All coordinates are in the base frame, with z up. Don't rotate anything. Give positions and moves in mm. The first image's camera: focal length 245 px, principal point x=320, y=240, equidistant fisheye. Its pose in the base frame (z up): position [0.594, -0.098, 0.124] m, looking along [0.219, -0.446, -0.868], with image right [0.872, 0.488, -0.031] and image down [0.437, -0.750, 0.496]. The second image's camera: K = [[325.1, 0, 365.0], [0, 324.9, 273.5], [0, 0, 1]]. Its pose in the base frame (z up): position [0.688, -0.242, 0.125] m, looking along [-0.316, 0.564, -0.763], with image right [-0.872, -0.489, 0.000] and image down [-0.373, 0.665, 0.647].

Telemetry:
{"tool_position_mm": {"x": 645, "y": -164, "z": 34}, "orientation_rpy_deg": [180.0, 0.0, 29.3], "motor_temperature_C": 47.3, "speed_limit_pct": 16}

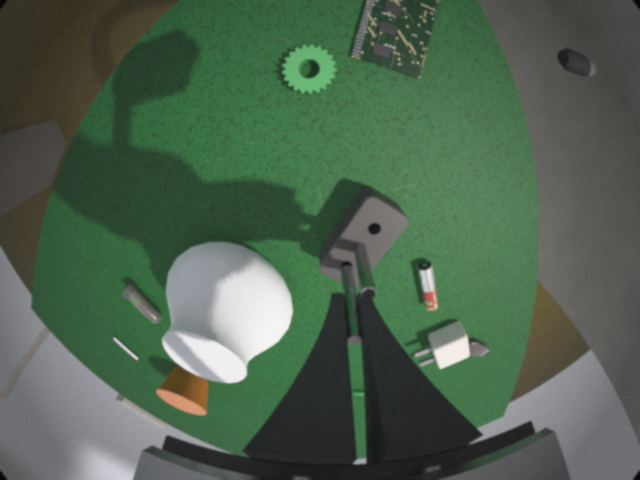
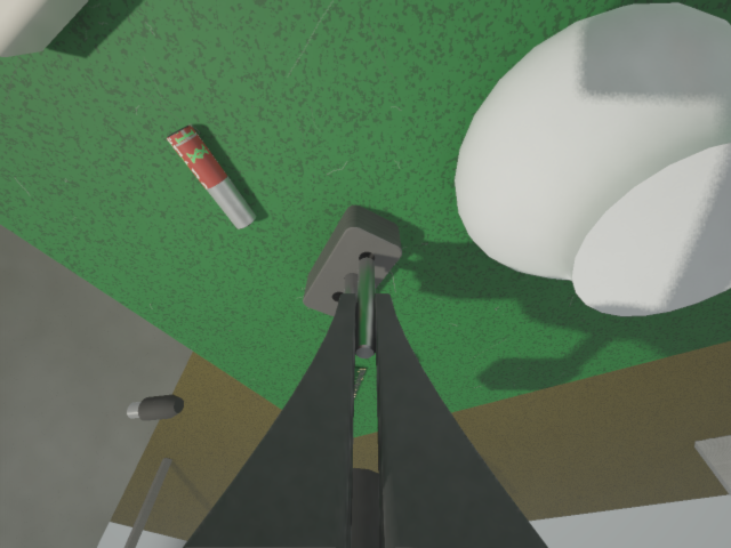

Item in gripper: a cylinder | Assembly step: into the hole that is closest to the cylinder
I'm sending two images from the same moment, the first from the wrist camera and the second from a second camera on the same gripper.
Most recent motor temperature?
47.3 C

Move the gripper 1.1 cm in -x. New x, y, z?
{"x": 634, "y": -164, "z": 34}
